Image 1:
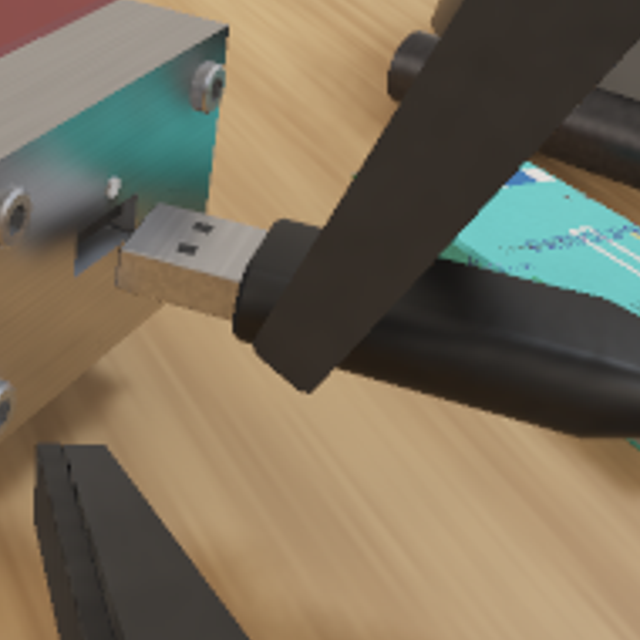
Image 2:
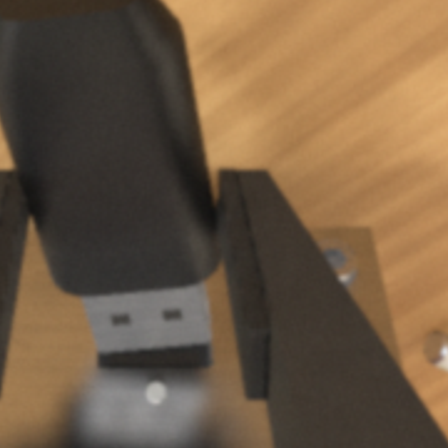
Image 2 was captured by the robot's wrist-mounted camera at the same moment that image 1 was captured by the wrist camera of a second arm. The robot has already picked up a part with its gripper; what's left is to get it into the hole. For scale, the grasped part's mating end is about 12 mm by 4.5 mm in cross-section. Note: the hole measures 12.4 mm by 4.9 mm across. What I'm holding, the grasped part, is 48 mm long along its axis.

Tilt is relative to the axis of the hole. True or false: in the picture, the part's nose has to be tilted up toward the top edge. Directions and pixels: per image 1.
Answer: True
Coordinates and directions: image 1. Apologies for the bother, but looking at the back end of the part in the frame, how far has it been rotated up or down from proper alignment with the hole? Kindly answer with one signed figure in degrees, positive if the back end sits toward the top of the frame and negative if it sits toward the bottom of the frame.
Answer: +4°
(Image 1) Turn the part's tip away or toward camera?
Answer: away
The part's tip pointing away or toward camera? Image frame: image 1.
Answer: toward
